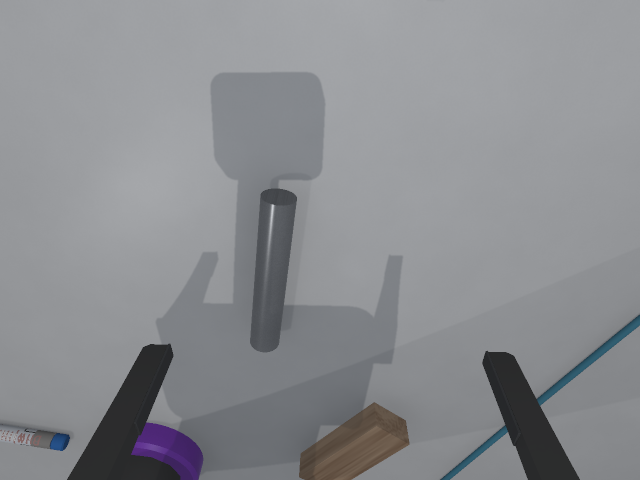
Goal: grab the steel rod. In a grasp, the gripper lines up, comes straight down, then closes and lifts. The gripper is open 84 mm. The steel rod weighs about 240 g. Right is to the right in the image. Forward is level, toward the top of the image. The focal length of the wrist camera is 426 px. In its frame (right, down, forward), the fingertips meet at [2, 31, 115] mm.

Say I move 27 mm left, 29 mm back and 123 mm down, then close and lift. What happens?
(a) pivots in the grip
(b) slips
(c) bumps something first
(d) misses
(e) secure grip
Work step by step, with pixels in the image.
Open fingertips: [203, 218] and [355, 221]
Their height above the table: 5 mm
Way in: clear.
The fingers overlap it by 14 mm from their tips.
Width at the pads: 19 mm
Once gripped, the pads press on it about 10° from head-on.
Weight: about 240 g
Center of mass: [270, 277], 37 mm horizontally from the middle of where it's gripped
The pads can hold that.
Answer: e

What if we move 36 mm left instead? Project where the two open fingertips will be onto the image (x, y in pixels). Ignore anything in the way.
[40, 346] and [347, 354]

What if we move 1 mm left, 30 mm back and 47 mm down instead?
[220, 315] and [430, 319]
